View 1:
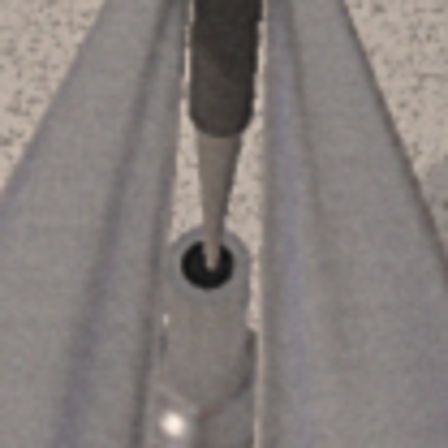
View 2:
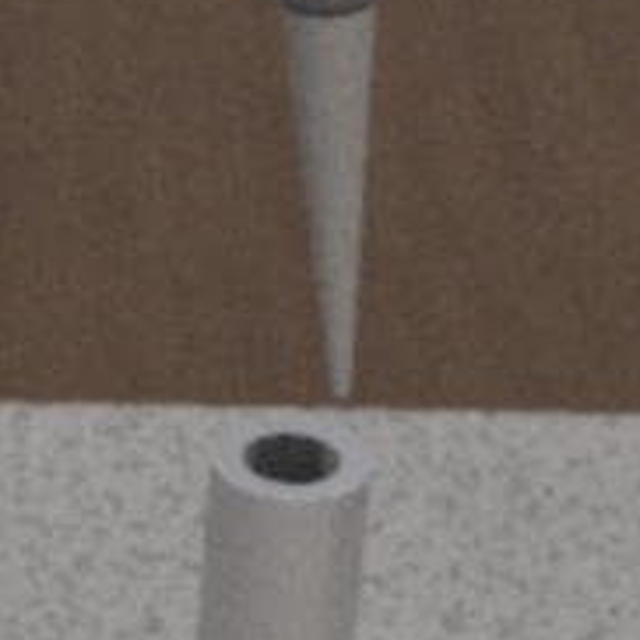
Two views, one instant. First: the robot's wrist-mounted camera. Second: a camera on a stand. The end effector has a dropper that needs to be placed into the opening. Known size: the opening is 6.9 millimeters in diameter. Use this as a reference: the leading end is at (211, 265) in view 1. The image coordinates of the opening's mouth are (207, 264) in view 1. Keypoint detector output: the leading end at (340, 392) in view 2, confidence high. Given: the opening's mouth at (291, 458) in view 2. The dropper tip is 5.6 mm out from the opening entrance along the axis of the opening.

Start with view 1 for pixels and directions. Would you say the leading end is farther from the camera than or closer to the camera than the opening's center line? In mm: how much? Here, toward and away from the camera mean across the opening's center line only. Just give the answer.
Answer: closer, 3 mm
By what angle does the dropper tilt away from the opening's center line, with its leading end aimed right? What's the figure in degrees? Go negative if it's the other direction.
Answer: -1
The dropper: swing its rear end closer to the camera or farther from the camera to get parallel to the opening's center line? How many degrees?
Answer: closer, 6°
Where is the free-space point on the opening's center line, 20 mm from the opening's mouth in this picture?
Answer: (209, 182)
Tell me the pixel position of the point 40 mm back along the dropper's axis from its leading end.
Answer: (224, 45)
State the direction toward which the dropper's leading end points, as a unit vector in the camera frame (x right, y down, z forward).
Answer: [-0.07, 0.75, 0.65]
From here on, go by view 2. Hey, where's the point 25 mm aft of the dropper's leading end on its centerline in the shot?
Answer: (330, 49)
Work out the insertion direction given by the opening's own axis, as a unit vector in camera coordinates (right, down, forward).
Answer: [-0.07, 0.86, 0.51]
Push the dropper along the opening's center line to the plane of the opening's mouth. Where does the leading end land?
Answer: (334, 463)
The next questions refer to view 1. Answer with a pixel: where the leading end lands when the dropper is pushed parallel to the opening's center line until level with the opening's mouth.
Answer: (211, 286)
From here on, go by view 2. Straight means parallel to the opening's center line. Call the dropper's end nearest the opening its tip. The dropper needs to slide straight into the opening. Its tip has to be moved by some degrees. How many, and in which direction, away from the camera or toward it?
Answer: 2 degrees, away from the camera.
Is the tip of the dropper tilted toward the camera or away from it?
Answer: toward
